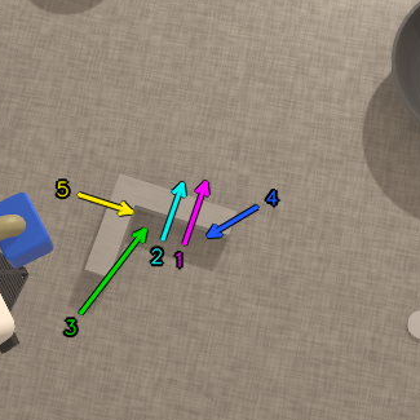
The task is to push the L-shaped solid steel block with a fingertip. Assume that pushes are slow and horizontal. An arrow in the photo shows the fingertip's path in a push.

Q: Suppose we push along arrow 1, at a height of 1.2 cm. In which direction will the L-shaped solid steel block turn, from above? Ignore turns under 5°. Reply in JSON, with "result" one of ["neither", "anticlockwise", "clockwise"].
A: {"result": "anticlockwise"}
